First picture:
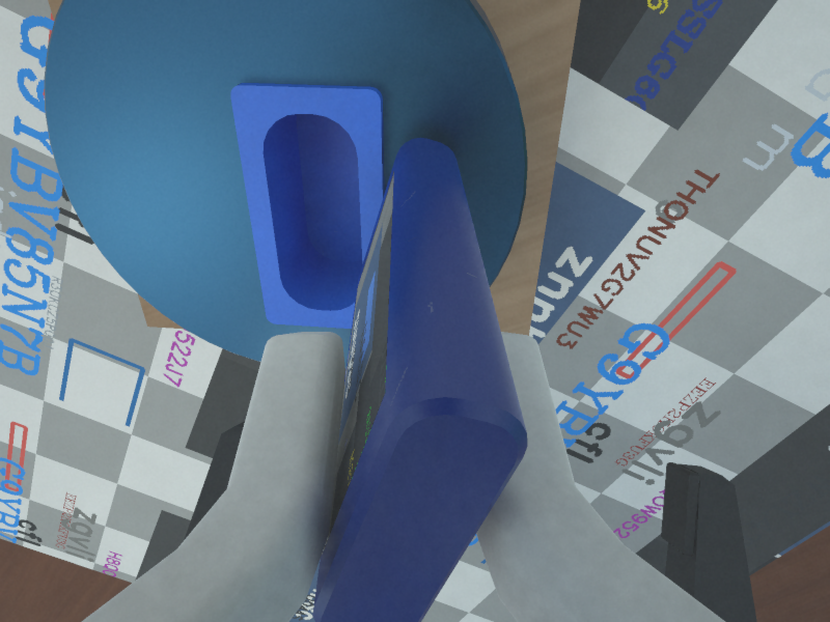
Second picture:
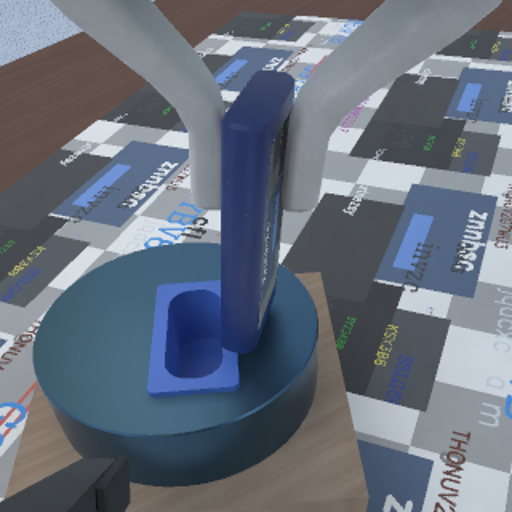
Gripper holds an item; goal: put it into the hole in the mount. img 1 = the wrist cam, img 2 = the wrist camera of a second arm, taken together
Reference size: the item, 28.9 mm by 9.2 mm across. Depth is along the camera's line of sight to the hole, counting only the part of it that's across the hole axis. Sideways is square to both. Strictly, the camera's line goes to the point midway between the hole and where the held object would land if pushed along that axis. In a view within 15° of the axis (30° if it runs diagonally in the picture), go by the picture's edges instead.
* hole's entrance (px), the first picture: [316, 222]
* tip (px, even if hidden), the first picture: [404, 227]
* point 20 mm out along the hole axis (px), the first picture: [280, 283]
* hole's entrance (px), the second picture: [194, 330]
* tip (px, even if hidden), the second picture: [249, 317]
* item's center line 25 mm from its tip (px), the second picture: [253, 235]
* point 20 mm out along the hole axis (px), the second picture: [182, 269]
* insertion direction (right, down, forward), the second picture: [0.04, 0.67, 0.74]
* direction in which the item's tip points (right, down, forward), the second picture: [-0.07, 0.67, 0.74]
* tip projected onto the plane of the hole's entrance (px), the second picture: [249, 324]
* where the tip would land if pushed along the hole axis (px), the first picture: [405, 221]
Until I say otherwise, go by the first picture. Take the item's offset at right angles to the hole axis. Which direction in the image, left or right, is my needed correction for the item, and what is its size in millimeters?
Left, 13.2 mm
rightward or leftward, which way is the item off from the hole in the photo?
rightward
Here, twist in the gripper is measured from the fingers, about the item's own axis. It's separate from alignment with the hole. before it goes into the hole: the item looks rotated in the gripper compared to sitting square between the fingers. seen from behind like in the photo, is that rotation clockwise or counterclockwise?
clockwise
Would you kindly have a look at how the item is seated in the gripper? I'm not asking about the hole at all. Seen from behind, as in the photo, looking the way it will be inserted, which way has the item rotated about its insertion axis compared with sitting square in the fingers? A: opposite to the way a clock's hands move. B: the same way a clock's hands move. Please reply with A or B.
B
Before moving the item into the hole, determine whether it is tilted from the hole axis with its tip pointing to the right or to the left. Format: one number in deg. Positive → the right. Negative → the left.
-5.7
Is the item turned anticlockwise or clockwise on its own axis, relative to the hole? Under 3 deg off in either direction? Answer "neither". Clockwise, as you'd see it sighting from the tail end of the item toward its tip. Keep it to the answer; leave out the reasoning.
clockwise
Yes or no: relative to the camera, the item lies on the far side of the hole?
No
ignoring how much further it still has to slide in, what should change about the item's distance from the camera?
make it farther
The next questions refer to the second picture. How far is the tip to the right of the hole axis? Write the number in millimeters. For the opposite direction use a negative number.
14.8
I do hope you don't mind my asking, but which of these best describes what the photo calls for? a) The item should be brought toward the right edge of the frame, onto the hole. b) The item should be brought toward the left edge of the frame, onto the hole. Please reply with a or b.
b
